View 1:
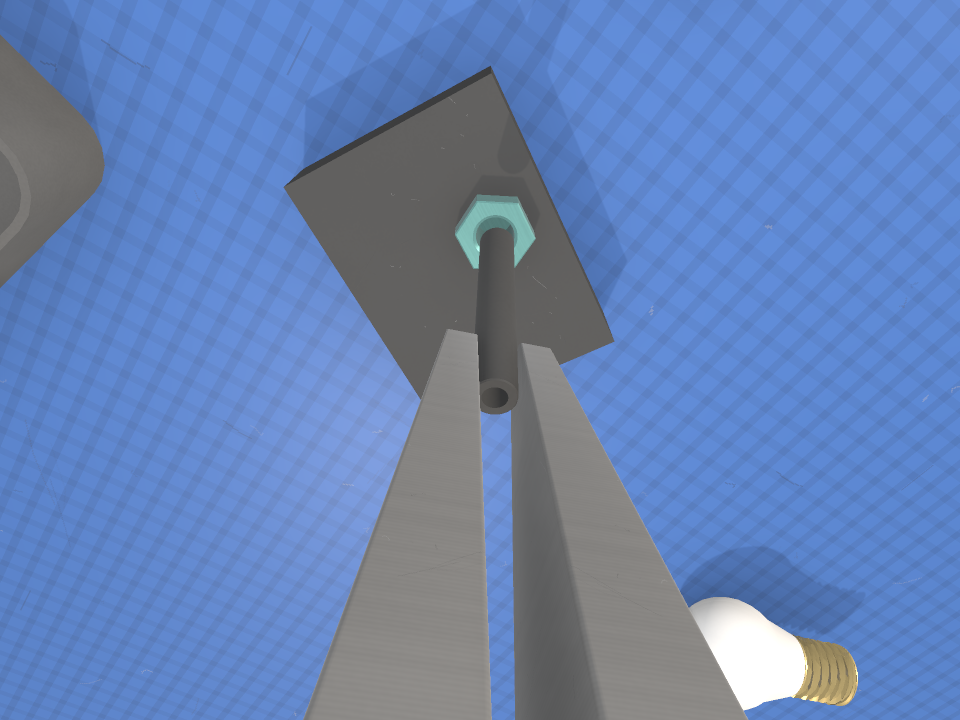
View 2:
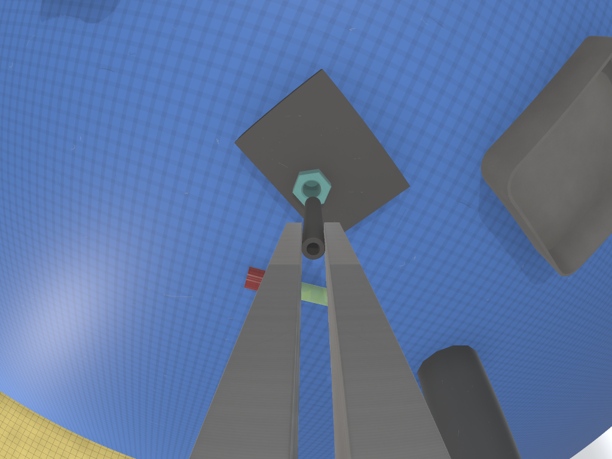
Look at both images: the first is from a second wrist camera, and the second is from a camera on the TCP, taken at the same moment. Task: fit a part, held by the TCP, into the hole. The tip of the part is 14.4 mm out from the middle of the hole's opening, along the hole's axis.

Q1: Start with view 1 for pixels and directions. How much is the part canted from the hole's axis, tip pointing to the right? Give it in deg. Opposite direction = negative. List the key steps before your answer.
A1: Tip at [496, 243]
50 mm back along its center line: [495, 355]
If it were straight, that would be at [501, 324]
The difference has a component of 7.2 px to the left
At about 4.96 px/mm, that's 7.2 / 4.96 = 1.5 mm
Its rear end leans asin(1.5 / 50) = 2° that way, so its tip points to the right
Answer: 2

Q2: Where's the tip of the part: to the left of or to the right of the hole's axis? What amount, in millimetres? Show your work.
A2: Tip at [496, 243], hole at [495, 237]
Gap along the axis ≈ 14.4 mm
Pushed straight in, it lands at [496, 226]
Its miss has a component of 1.4 px to the right
Scale that way ≈ 3.51 px/mm
Offset = 1.4 / 3.51 = 0.4 mm
Answer: Right, 0.4 mm

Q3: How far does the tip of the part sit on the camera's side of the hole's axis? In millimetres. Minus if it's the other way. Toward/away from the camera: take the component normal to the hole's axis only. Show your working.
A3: View 1: tip at [496, 243], hole at [495, 237]
View 2: tip at [312, 204], hole at [311, 189]
Let g be the gap along the axis, d the offset away from view 1's camera, and s the offset to the right in view 1
s ≈ 0.4 mm
In view 1 it looks 1.6 mm out along the axis: 0.31 g + 0.95 d = 1.6
In view 2 it looks 8.1 mm out along the axis: 0.36 g - 0.91 d + 0.22 s = 8.1
Solving: g = 14.5 mm, d = -3.1 mm
Answer: 3.1

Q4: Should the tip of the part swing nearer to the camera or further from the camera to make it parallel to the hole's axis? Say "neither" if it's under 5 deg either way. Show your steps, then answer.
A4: Tip at [496, 243]
50 mm back along its center line: [495, 355]
If it were straight, that would be at [501, 324]
The difference has a component of 32.2 px further from the camera
At about 4.43 px/mm, that's 32.2 / 4.43 = 7.3 mm
Its rear end leans asin(7.3 / 50) = 8° that way, so its tip points nearer to the camera
Answer: Further
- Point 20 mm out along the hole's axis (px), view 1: [496, 261]
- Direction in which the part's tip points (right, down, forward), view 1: [0.03, -0.60, 0.80]
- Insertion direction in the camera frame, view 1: [0.01, -0.48, 0.88]
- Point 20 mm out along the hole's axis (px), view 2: [312, 203]
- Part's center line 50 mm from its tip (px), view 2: [313, 236]
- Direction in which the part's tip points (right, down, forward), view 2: [0.02, -0.35, 0.94]
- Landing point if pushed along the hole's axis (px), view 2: [312, 194]
